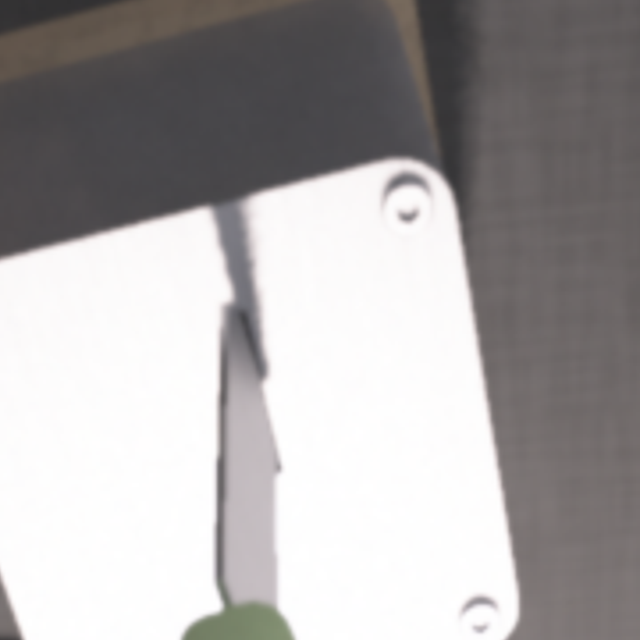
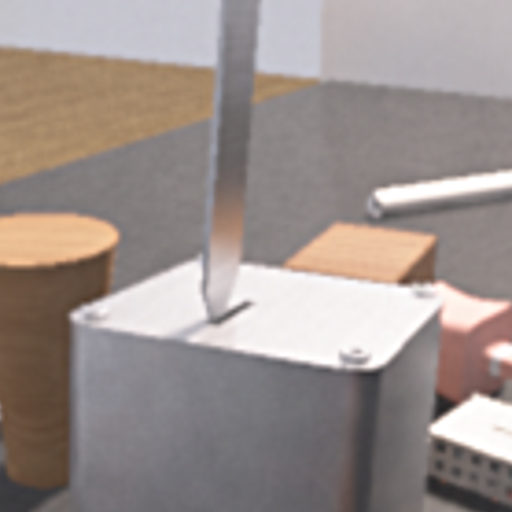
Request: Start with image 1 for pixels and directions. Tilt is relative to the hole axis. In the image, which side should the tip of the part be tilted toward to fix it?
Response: Left
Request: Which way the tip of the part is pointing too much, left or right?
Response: It points too much to the right.
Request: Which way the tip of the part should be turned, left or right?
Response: It should be turned to the left.
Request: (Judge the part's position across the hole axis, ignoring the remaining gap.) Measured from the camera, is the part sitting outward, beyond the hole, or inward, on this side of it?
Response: Inward
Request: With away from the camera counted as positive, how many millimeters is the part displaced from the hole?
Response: -6.1 mm
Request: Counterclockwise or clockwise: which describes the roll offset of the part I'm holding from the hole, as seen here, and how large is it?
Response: Counterclockwise, 4°.
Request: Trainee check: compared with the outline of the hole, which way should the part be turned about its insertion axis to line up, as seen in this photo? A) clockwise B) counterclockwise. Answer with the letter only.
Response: A
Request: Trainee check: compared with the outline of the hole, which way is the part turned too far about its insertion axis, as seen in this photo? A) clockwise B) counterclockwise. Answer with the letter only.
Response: B
